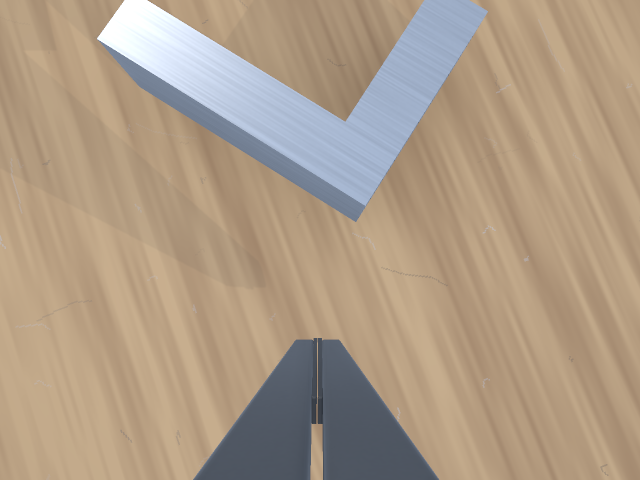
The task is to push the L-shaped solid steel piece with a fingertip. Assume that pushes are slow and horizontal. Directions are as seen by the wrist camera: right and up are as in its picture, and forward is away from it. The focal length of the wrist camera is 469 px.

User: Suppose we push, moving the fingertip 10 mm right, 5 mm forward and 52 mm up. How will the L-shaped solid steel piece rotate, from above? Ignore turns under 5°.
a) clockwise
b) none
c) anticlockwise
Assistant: c
